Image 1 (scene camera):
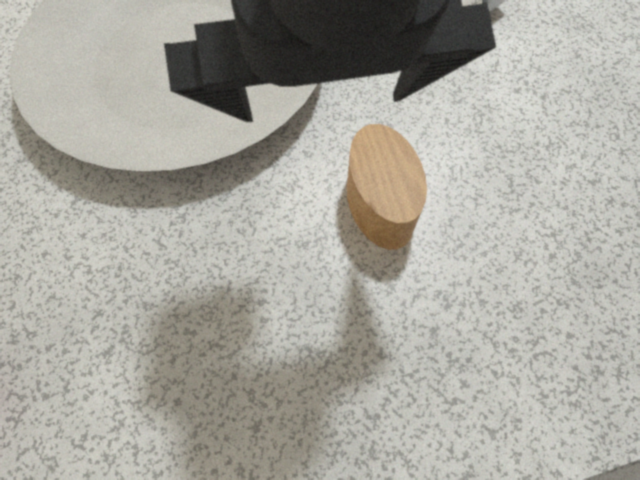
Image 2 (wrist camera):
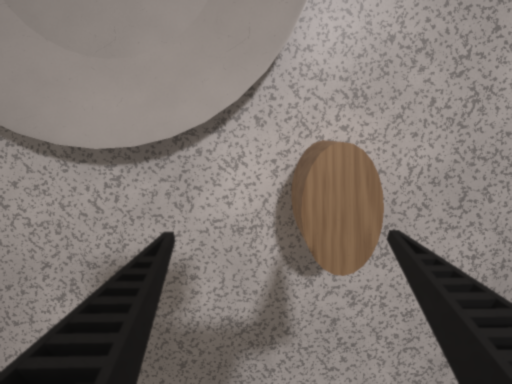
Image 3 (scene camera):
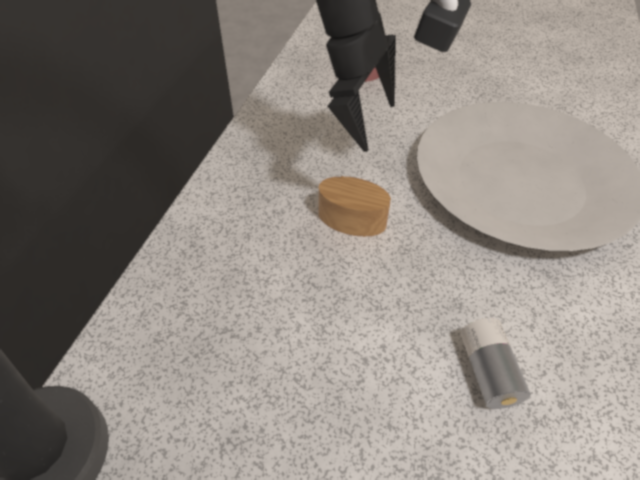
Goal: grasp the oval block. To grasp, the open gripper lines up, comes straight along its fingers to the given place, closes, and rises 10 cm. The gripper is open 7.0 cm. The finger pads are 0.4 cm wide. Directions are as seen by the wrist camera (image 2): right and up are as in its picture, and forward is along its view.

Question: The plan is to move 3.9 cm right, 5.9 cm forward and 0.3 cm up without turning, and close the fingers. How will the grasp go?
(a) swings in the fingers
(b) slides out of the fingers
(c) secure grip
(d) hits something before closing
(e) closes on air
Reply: c

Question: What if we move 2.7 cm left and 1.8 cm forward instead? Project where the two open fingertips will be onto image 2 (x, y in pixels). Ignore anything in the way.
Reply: (117, 229) and (297, 227)

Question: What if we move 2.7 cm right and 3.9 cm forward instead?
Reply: (256, 223) and (405, 222)

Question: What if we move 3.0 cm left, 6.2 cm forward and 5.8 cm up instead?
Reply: (151, 111) and (280, 111)

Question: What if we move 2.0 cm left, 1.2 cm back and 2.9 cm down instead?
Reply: (91, 346) and (337, 343)
